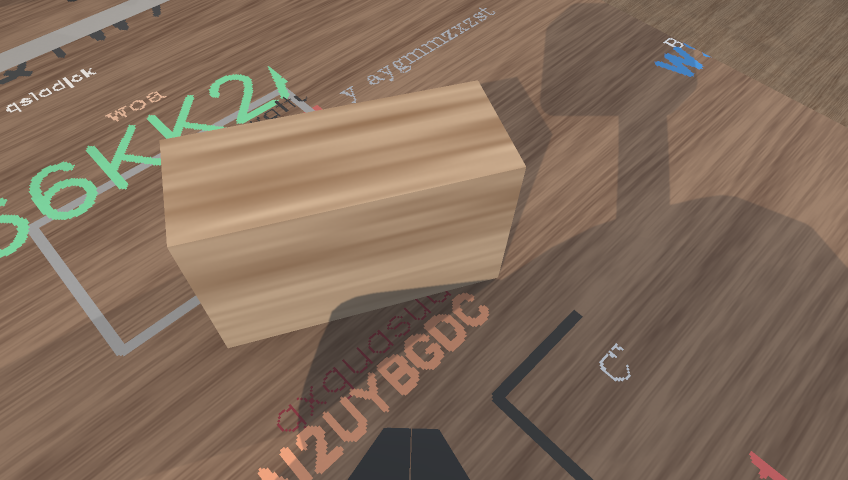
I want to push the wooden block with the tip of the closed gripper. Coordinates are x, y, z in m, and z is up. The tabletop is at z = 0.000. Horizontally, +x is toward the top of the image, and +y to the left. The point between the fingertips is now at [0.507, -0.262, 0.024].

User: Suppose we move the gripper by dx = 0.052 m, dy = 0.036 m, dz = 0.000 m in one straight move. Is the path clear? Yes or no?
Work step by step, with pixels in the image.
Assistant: Path of the gripper's tip: [411, 436] to [271, 225]
Height above the table: 0.024 m to 0.024 m
After 0.043 m, a finger hits the wooden block at [285, 275].
Answer: No

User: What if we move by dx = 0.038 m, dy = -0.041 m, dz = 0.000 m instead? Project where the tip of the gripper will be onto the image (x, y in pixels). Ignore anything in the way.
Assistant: [581, 277]

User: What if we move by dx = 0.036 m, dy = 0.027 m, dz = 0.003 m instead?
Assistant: [295, 273]

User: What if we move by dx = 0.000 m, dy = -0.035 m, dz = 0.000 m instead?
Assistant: [582, 438]

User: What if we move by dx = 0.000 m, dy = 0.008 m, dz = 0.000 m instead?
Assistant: [371, 436]

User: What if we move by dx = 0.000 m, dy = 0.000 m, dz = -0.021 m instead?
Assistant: [410, 463]
